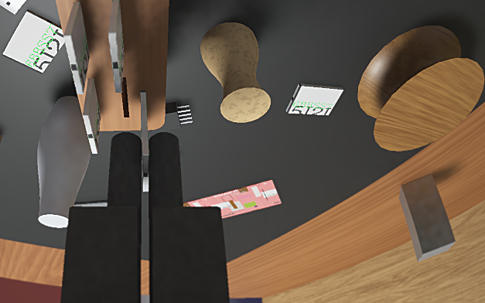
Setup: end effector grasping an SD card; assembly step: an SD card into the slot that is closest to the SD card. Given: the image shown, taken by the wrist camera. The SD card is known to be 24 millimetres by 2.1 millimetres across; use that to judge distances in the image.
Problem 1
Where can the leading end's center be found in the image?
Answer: [143, 111]
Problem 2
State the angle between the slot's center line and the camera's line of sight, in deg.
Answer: 46
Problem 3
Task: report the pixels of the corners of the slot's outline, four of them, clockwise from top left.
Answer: [119, 77], [126, 77], [129, 117], [124, 117]
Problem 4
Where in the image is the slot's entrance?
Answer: [124, 98]
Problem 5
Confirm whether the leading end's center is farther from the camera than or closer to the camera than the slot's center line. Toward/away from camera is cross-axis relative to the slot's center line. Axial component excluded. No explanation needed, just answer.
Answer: Farther
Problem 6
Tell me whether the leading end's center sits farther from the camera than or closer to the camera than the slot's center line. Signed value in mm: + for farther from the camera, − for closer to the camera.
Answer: +4.6
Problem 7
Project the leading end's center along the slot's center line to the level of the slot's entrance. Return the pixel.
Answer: [143, 106]
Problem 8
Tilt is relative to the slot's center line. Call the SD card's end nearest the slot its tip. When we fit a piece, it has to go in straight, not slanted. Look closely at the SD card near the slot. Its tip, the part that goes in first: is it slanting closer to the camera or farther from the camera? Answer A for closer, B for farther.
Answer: B
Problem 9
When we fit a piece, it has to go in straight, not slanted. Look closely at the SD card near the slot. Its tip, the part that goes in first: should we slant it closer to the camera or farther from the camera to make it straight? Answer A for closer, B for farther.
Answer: A
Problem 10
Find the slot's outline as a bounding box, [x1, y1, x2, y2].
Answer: [119, 77, 129, 117]
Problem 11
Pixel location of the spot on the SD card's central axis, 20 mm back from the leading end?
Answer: [144, 148]
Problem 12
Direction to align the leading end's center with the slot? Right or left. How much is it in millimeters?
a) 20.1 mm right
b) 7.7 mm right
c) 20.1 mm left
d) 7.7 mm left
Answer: d
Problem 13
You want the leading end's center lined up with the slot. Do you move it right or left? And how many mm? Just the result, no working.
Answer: 7.7 mm left
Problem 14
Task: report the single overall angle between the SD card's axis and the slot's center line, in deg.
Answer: 3
